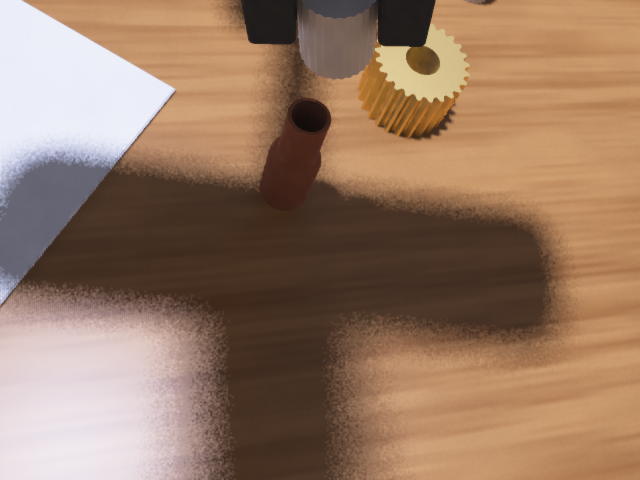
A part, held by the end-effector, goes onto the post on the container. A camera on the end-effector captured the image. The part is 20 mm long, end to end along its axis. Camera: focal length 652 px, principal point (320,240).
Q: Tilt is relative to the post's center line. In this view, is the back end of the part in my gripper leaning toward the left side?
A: Yes
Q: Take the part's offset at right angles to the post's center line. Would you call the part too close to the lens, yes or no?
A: Yes
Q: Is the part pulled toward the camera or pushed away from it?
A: pulled
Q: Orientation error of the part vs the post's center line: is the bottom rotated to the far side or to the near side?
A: Far side
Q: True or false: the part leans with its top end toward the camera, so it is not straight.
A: True
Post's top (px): (309,116)
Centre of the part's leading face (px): (336,47)
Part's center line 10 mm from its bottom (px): (337,17)
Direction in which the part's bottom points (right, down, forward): [0.01, 0.33, 0.94]
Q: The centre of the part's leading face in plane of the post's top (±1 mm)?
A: No
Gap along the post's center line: 29.4 mm
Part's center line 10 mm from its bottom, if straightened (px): (348,16)
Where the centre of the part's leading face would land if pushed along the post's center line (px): (310,120)
